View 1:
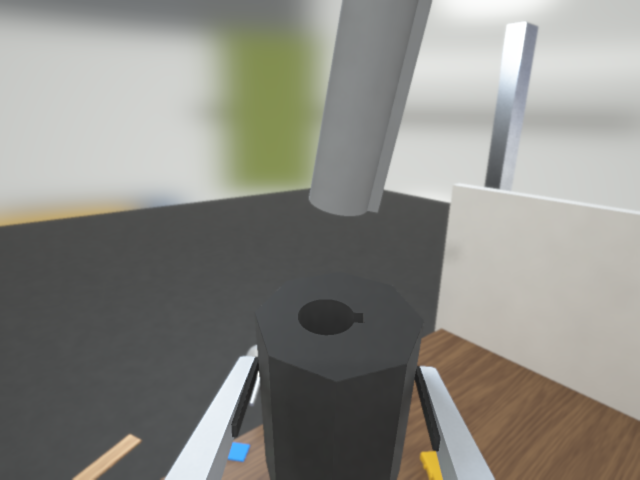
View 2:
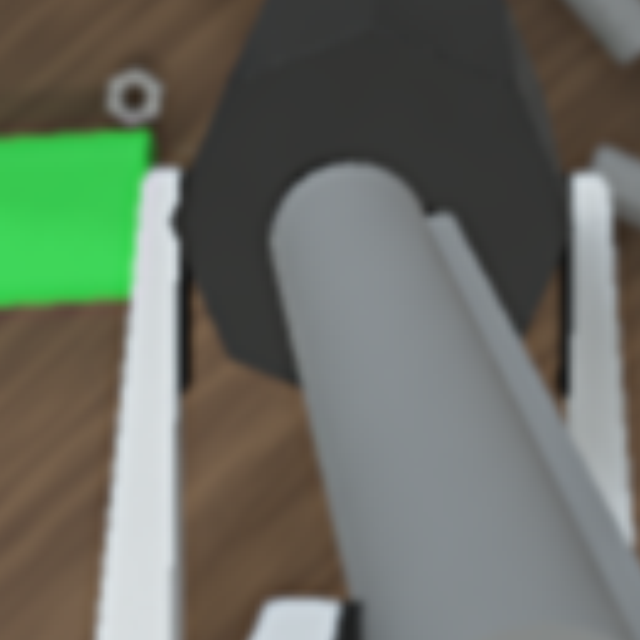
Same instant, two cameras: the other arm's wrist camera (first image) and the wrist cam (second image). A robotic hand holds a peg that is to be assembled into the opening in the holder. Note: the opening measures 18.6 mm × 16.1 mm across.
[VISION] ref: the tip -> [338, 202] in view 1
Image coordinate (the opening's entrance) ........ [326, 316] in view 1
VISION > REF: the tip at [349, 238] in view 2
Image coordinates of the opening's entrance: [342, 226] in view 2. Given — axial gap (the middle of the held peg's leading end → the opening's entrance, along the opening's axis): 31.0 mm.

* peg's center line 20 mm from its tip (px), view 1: [353, 127]
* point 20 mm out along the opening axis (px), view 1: [327, 254]
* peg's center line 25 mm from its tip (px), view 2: [380, 325]
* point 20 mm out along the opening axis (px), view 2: [333, 282]
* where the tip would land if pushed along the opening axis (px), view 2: [361, 157]
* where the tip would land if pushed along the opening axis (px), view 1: [334, 298]
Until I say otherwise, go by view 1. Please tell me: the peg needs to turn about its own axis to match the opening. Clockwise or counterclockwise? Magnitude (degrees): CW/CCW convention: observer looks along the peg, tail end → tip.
0.9° clockwise
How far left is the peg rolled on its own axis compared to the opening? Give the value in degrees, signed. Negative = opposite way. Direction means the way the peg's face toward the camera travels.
-0.9
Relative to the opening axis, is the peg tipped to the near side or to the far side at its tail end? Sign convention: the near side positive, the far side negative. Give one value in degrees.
0.4
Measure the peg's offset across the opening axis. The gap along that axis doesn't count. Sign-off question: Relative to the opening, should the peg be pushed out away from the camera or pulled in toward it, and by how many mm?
In toward the camera, 8.4 mm
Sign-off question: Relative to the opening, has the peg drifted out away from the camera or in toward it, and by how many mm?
Out away from the camera, 8.4 mm
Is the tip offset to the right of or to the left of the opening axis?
right
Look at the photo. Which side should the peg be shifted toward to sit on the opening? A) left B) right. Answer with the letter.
A
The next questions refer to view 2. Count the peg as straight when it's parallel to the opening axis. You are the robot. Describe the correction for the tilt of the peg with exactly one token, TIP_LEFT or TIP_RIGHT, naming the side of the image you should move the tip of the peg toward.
TIP_RIGHT
